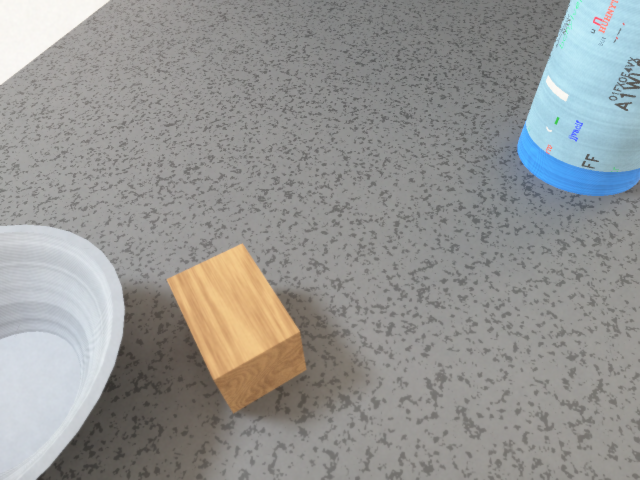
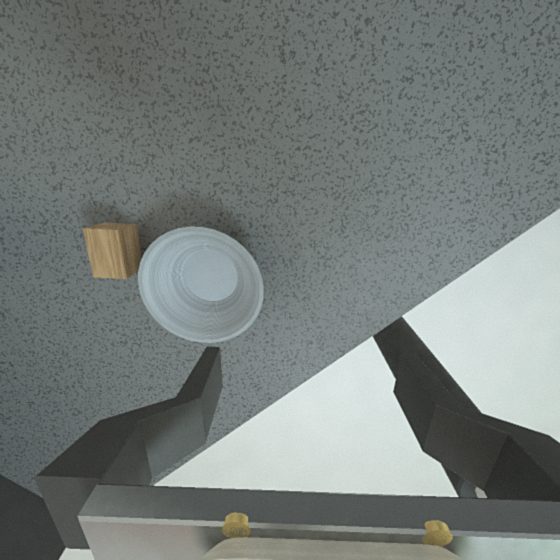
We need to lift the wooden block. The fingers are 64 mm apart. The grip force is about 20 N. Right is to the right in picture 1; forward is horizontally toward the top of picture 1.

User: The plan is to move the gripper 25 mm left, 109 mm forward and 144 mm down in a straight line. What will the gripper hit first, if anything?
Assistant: Nothing
